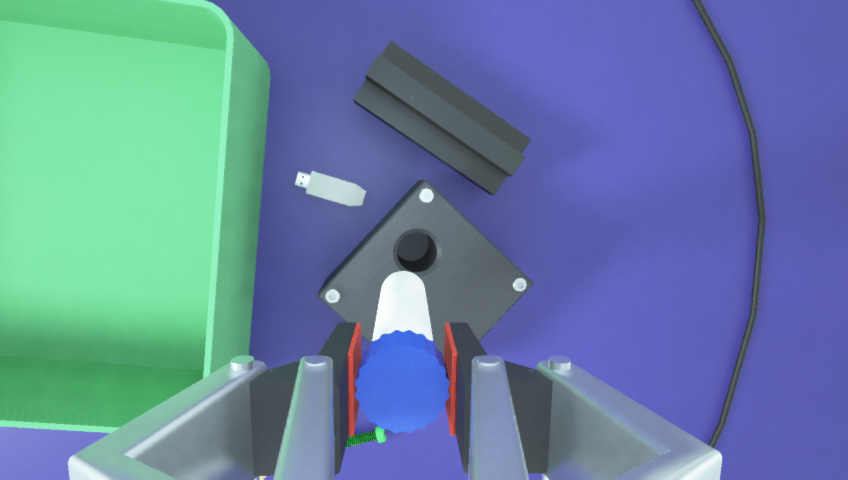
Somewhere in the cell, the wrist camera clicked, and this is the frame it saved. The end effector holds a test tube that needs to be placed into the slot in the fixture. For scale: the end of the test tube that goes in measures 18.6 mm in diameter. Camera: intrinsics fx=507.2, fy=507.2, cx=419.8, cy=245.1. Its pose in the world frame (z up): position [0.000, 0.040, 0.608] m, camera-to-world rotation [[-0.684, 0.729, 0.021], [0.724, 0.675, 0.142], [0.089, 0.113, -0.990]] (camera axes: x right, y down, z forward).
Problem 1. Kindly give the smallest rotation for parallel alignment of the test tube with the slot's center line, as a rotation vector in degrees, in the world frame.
[0, -5, 0]
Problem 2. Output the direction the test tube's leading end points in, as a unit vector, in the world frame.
[-0.08, 0.00, -1.00]
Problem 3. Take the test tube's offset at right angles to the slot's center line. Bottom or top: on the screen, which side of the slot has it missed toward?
bottom
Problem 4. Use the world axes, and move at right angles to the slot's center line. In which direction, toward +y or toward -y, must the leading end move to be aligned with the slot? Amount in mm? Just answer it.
2.8 mm -y
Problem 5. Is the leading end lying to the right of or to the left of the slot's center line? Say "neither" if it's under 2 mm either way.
Left
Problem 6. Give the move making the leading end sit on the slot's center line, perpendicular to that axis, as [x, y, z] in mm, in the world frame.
[-15.2, -2.8, 0.0]
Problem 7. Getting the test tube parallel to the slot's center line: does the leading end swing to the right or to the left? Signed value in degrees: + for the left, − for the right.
3
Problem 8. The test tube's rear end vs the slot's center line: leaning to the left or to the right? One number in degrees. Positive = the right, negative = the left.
-3
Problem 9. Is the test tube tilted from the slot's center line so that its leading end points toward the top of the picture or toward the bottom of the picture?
Up
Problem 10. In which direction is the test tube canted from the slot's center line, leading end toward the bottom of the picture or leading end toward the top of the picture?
Up
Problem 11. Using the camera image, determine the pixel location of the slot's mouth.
(417, 252)
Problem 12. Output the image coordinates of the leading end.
(403, 292)
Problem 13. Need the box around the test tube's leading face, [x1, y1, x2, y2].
[383, 272, 422, 310]
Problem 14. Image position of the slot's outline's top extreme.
(417, 232)
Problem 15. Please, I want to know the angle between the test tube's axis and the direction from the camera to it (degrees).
15
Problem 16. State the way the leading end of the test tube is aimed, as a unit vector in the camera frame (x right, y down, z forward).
[-0.03, -0.17, 0.98]
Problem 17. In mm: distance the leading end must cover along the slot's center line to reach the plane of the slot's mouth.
Hard to tell when looking along the axis: about 7 to 32 mm. A look from the side would settle it.
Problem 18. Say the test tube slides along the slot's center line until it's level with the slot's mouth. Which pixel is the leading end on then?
(399, 279)
